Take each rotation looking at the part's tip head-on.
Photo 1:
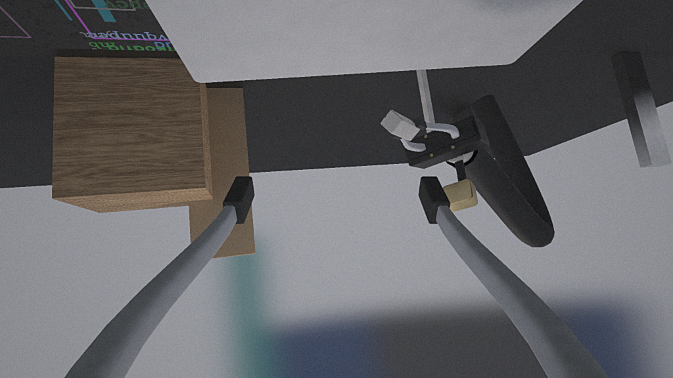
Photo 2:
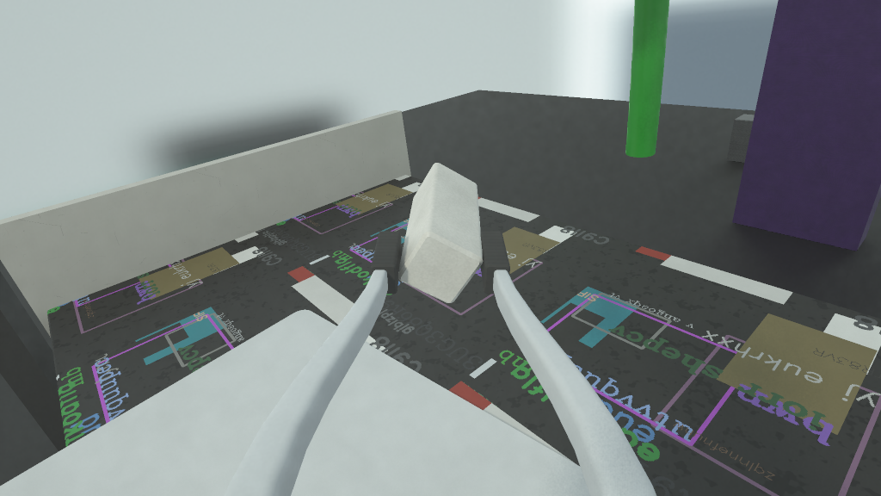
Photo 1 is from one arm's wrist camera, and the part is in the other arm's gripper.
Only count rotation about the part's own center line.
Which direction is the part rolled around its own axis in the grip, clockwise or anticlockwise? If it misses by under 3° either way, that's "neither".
anticlockwise

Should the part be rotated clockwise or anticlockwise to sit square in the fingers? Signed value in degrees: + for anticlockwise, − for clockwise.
-29.7

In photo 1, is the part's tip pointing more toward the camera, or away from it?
toward
